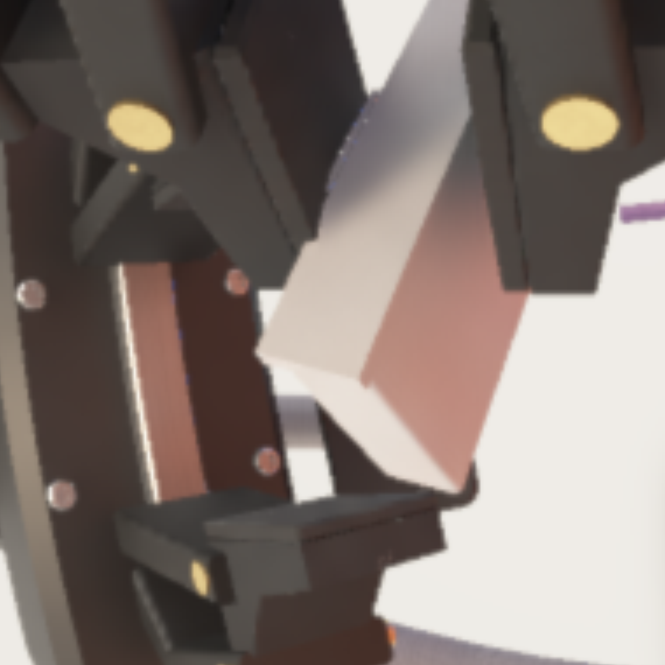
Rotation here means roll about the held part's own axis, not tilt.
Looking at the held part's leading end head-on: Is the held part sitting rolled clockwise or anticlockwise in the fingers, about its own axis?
anticlockwise
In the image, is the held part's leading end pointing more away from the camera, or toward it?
away
